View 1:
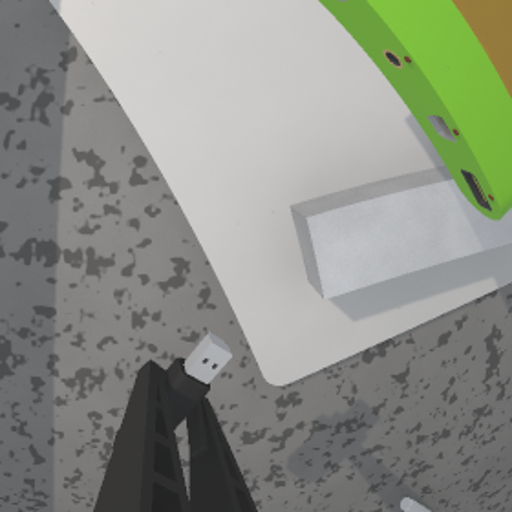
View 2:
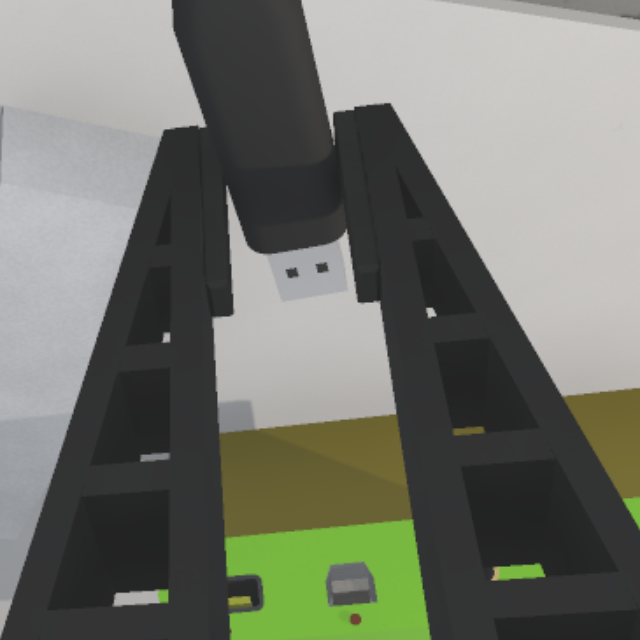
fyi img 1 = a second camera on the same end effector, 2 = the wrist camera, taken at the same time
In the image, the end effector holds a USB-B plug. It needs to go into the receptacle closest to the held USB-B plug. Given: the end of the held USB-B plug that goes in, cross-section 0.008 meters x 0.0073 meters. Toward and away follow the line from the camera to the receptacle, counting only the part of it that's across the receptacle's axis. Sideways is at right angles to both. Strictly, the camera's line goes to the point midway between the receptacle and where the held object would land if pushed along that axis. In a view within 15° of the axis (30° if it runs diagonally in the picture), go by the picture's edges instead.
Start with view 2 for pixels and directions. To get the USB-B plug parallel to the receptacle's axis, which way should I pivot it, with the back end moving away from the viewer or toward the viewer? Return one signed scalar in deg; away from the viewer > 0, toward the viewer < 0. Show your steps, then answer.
If it were straight, the USB-B plug would be seen about 37° from end-on
It's seen about 37° from end-on
Its back end leans 37 - 37 = 0°
=> 0
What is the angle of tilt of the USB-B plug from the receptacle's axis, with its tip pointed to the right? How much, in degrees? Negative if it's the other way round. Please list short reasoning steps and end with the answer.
Tip at [312, 273]
30 mm back along its center line: [265, 107]
If it were straight, that would be at [299, 100]
The difference has a component of 34.5 px to the left
At about 9.73 px/mm, that's 34.5 / 9.73 = 3.5 mm
Its back end leans asin(3.5 / 30) = 7° that way, so its tip points to the right
=> 7
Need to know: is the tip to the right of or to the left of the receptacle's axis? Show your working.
Tip at [312, 273], receptacle at [350, 583]
Gap along the axis ≈ 89.3 mm
Pushed straight in, it lands at [335, 573]
Its miss has a component of 14.2 px to the left
Scale that way ≈ 5.73 px/mm
Offset = 14.2 / 5.73 = 2.5 mm
=> left
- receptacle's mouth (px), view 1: [440, 127]
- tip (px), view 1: [219, 342]
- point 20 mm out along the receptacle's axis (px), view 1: [394, 171]
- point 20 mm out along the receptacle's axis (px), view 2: [347, 534]
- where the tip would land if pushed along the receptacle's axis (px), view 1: [440, 133]
